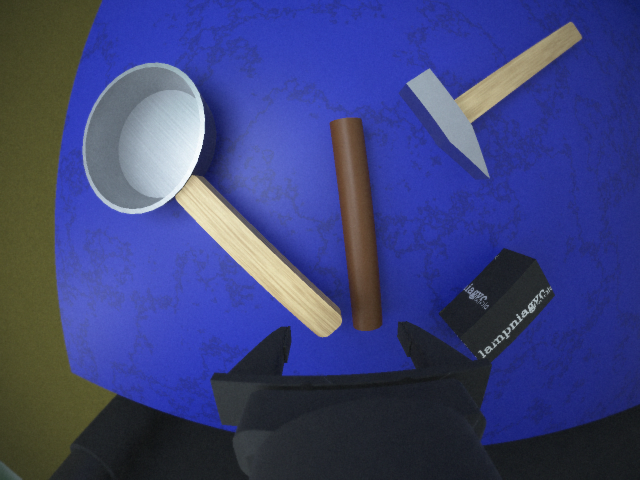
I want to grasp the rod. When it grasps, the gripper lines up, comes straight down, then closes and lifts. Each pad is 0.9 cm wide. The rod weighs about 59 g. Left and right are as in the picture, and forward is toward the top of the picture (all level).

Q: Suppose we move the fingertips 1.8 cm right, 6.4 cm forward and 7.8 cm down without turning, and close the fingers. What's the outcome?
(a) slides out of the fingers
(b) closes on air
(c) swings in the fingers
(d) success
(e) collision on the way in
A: d

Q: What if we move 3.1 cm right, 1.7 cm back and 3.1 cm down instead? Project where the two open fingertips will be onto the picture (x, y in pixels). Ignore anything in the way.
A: (344, 334) and (428, 328)

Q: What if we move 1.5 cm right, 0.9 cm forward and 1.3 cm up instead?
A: (318, 328) and (432, 321)

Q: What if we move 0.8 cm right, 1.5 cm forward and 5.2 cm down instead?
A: (309, 278) and (392, 275)

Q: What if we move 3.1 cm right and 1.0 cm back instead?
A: (348, 349) and (446, 340)
